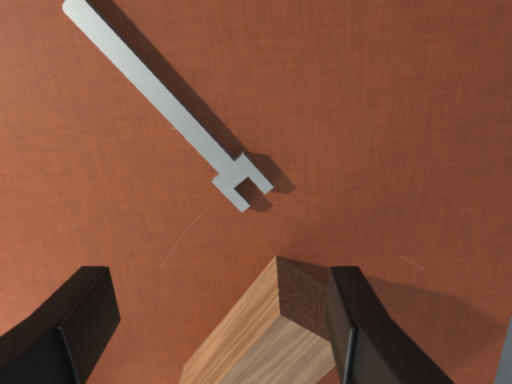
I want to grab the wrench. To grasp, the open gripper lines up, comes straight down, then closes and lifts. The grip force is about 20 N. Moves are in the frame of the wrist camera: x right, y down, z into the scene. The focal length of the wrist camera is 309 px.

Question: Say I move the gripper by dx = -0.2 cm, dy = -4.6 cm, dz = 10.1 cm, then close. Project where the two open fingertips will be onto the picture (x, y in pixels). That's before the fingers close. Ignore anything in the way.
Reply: [181, 175] and [288, 174]

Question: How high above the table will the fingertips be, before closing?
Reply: 0.5 cm

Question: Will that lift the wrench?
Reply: Yes

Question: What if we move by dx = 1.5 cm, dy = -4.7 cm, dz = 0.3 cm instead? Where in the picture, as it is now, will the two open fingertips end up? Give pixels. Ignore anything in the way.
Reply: [161, 157] and [368, 156]

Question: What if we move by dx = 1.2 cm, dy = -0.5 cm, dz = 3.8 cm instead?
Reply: [178, 257] and [334, 257]
